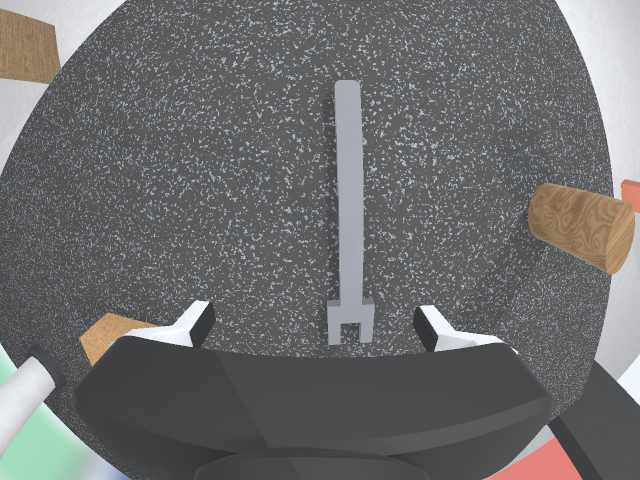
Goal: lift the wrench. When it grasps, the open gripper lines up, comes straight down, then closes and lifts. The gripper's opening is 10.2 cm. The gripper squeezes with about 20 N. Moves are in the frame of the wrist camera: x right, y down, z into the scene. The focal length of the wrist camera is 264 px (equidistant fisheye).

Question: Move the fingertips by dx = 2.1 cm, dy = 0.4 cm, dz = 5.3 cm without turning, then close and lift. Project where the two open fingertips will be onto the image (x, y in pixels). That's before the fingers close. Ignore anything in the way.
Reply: [272, 299] and [415, 299]

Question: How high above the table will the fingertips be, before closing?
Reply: 0.8 cm

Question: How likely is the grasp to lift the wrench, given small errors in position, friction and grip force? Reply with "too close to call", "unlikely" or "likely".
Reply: too close to call

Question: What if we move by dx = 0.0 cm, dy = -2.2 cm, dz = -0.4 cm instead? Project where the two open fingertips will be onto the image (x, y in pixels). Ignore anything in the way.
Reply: [209, 270] and [418, 275]

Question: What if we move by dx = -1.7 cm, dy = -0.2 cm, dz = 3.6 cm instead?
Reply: [211, 292] and [369, 297]

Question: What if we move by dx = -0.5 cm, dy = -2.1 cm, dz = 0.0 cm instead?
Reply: [203, 270] and [405, 275]

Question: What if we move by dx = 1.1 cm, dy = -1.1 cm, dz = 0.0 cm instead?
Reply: [232, 290] and [433, 292]

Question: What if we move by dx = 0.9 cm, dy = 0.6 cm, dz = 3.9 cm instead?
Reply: [251, 304] and [406, 306]

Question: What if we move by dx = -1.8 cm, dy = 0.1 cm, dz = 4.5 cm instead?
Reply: [215, 293] and [364, 298]

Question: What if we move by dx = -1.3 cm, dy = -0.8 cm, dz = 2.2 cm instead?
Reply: [208, 288] and [380, 293]
